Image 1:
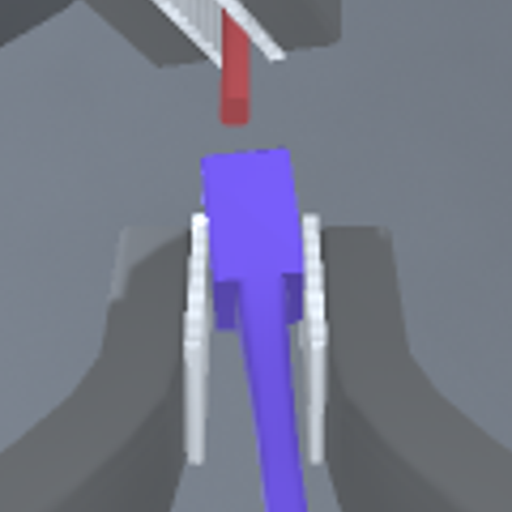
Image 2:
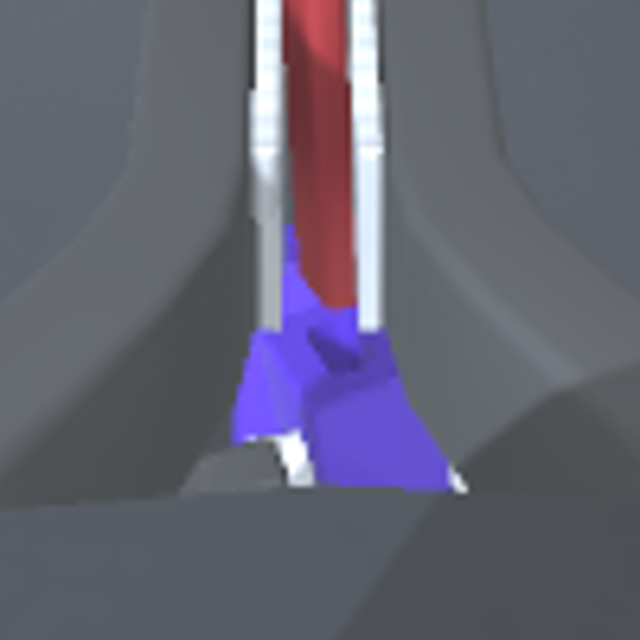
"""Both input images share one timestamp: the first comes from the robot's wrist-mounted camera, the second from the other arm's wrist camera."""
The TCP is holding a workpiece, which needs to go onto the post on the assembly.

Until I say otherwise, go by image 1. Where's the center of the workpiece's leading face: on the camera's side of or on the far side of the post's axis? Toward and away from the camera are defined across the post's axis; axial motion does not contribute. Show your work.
Image 1: leading end at x=245, y=178, post at x=234, y=112
Image 2: leading end at x=339, y=345, post at x=330, y=283
Let g be the gap along the axis, d the offset away from image 1's camera, and s the offset to the right in image 1
s ≈ 0.9 mm
In image 1 it looks 5.6 mm out along the axis: 0.89 g + 0.46 d = 5.6
In image 2 it looks 3.4 mm out along the axis: 0.84 g - 0.51 d - 0.17 s = 3.4
Solving: g = 5.3 mm, d = 1.8 mm
So: Far side

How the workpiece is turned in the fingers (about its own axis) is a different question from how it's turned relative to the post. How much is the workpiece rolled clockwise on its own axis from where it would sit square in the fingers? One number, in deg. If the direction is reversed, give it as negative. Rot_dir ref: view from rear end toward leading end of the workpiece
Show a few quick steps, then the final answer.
Across its leading end, its midline runs from x=202, y=183 to x=288, y=174
Square in the fingers, that would run from x=202, y=183 to x=288, y=174
So it's rolled about 0°
So: 0

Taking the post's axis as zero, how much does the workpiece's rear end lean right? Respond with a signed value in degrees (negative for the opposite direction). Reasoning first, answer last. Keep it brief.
Leading end at x=245, y=178
20 mm back along its center line: x=273, y=408
If it were straight, that would be at x=243, y=414
The difference has a component of 28.9 px right
At about 12.98 px/mm, that's 28.9 / 12.98 = 2.2 mm
Its rear end leans asin(2.2 / 20) = 6° that way, so its leading end points left
So: 6
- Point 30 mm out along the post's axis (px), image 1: x=231, y=468
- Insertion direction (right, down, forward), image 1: [-0.01, -0.86, 0.51]
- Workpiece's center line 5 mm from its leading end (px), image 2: x=355, y=419
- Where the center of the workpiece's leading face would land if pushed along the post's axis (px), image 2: x=334, y=262
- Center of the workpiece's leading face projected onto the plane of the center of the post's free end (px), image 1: x=245, y=122

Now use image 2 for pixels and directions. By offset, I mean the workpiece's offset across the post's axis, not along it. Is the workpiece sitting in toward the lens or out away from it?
out
